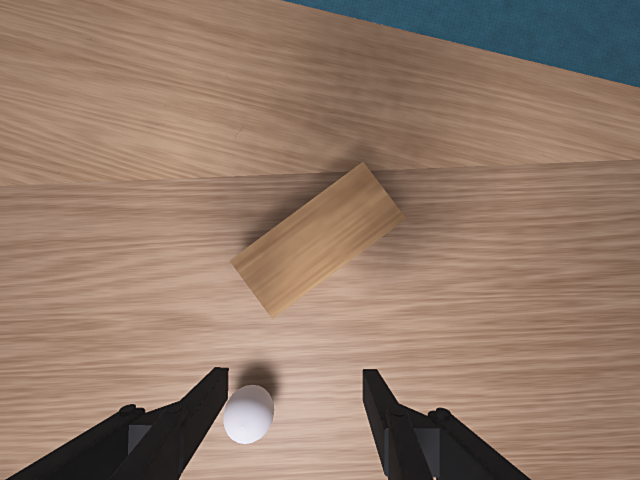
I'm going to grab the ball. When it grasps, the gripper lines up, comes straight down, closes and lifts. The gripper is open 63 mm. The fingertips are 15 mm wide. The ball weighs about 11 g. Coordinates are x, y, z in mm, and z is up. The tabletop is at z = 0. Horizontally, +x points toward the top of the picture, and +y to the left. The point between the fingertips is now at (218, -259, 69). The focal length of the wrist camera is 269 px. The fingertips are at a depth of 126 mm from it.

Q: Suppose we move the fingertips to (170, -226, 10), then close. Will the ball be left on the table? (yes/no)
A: no

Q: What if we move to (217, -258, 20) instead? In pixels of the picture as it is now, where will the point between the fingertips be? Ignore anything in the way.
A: (300, 346)

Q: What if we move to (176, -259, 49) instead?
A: (298, 443)

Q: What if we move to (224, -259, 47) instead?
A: (299, 352)

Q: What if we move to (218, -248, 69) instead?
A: (272, 384)

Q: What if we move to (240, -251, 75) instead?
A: (277, 341)

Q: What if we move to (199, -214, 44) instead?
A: (218, 395)

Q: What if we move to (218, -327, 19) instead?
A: (405, 345)
